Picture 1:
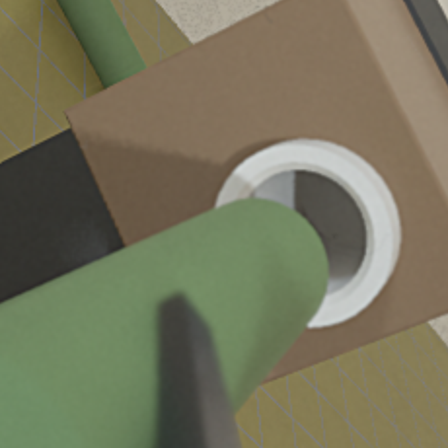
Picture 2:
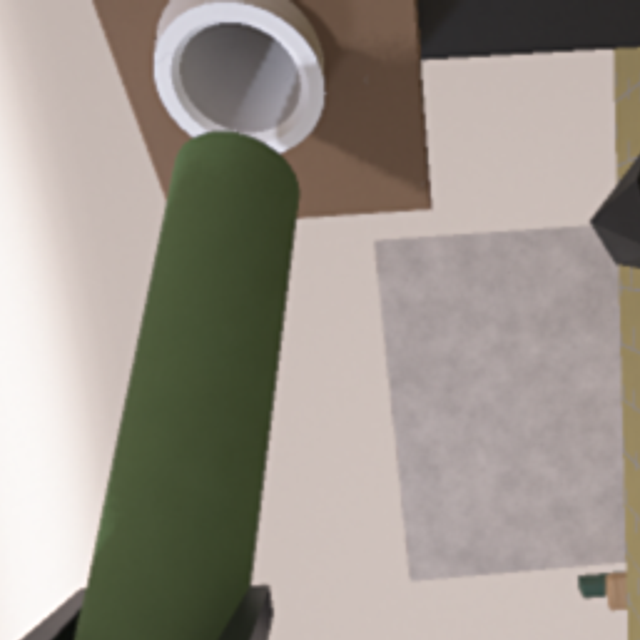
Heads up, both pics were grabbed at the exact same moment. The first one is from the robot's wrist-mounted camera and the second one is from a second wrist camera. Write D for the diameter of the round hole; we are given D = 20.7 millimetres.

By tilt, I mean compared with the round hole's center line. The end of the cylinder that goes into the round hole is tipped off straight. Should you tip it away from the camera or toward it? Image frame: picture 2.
away

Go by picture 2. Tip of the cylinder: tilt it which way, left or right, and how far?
5.1° to the left
